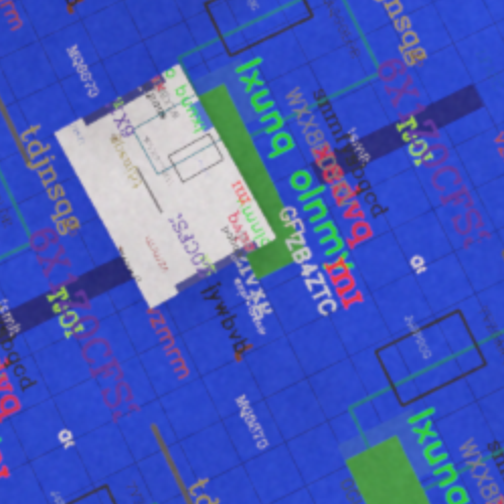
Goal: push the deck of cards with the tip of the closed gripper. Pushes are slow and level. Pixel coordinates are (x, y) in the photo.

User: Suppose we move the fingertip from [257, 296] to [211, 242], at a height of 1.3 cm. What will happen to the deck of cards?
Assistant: It slides along with almost no turn.
